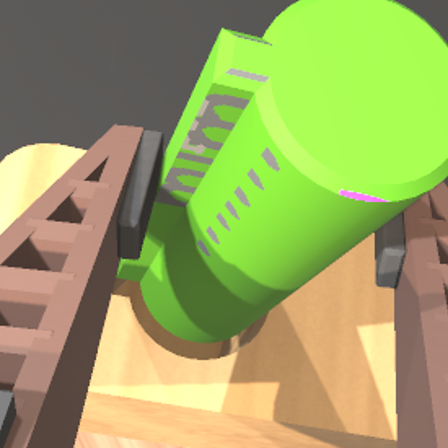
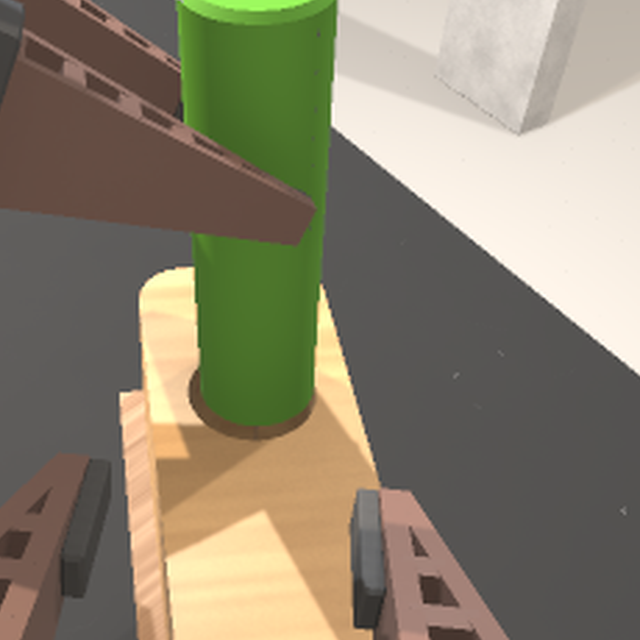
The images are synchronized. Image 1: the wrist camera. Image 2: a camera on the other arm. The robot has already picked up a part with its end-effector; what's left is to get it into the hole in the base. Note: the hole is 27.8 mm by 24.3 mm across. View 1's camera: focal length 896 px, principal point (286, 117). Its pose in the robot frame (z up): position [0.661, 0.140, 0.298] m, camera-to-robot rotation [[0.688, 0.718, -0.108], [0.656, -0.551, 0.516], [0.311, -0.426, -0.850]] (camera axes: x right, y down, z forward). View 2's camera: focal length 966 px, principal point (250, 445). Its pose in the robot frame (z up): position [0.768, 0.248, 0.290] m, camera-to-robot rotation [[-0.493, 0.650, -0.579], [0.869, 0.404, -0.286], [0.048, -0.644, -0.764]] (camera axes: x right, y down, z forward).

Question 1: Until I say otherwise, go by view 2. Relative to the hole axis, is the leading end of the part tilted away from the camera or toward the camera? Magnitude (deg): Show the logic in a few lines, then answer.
If it were straight, the part would be seen about 44° from end-on
It's seen about 45° from end-on
Its back end leans 45 - 44 = 1° away from the camera, so its leading end points toward the camera
So: Toward, 1 degree
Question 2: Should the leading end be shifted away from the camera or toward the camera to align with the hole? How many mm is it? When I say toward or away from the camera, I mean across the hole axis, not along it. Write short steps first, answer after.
View 2: leading end at (257, 388), hole at (252, 391)
View 1: leading end at (203, 278), hole at (201, 285)
Let g be the gap along the axis, d the offset away from view 2's camera, and s the offset to the right in view 2
s ≈ 0.9 mm
In view 2 it looks 0.6 mm out along the axis: 0.69 g + 0.73 d = 0.6
In view 1 it looks -0.5 mm across the axis (right is positive): -0.94 d - 0.34 s = -0.5
Solving: g = 0.7 mm, d = 0.2 mm
So: Toward, 0.2 mm
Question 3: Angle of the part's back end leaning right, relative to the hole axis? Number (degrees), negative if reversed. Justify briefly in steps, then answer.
Leading end at (257, 388)
50 mm back along its center line: (257, 155)
If it were straight, that would be at (275, 158)
The difference has a component of 18.1 px left
At about 6.67 px/mm, that's 18.1 / 6.67 = 2.7 mm
Its back end leans asin(2.7 / 50) = 3° that way, so its leading end points right
So: -3
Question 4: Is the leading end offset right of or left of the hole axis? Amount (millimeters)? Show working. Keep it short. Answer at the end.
Leading end at (257, 388), hole at (252, 391)
Gap along the axis ≈ 0.7 mm
Pushed straight in, it lands at (257, 391)
Its miss has a component of 4.8 px right
Scale that way ≈ 5.27 px/mm
Offset = 4.8 / 5.27 = 0.9 mm
So: Right, 0.9 mm
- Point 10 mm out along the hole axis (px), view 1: (216, 268)
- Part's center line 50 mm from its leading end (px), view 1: (289, 179)
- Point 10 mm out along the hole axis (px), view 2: (254, 353)
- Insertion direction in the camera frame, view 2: [-0.05, 0.64, 0.76]
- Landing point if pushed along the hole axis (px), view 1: (202, 279)
